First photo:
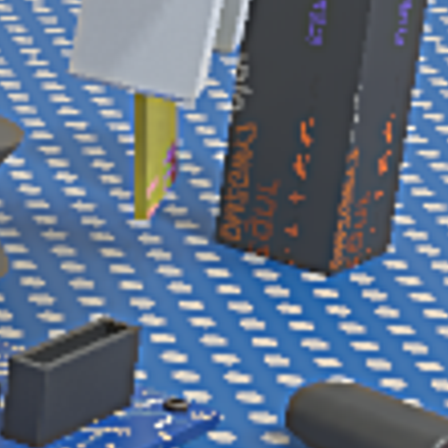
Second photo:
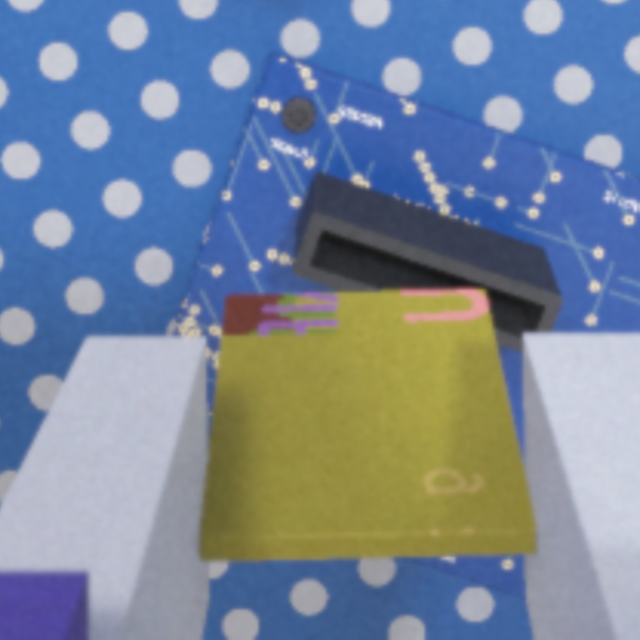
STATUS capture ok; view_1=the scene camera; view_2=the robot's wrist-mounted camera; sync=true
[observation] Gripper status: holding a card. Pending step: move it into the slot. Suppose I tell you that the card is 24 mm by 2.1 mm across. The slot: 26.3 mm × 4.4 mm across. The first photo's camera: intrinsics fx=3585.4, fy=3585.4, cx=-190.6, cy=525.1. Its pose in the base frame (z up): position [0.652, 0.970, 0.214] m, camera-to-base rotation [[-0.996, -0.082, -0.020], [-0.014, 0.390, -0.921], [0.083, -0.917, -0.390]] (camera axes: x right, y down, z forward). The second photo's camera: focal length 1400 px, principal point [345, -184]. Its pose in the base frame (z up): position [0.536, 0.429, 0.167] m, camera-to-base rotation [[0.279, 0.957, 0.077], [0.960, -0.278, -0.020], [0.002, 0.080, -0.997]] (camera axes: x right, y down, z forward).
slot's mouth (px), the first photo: [76, 342]
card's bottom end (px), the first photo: [156, 198]
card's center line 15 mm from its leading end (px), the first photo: [155, 109]
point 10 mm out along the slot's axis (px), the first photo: [83, 284]
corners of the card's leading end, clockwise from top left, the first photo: [164, 177], [176, 177], [147, 221], [134, 220]
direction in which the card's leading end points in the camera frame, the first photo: [0.04, 0.93, 0.38]
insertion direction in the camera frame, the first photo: [-0.08, 0.92, 0.39]
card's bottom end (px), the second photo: [355, 301]
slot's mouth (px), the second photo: [427, 285]
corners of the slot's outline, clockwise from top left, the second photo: [322, 229], [546, 305], [532, 341], [309, 265]
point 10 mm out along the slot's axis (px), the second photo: [433, 325]
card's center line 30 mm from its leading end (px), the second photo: [367, 527]
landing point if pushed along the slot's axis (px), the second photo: [353, 209]
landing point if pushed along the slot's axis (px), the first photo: [138, 336]
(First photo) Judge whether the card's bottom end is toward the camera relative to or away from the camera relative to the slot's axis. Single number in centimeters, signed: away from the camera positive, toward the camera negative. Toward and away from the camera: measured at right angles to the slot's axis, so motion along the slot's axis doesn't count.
0.65
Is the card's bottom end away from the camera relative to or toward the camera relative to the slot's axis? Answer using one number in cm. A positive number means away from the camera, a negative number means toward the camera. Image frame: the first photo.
0.65
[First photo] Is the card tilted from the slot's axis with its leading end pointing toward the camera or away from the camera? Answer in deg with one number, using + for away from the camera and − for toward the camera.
0
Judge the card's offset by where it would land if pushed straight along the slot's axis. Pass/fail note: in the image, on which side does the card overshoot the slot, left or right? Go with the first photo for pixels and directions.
Right
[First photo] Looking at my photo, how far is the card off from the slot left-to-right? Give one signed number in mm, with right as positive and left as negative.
+10.0 mm
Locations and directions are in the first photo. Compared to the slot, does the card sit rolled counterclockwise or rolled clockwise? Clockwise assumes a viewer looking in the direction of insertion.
counterclockwise
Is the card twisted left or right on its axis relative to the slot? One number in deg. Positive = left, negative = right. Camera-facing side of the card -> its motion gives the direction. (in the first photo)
-20
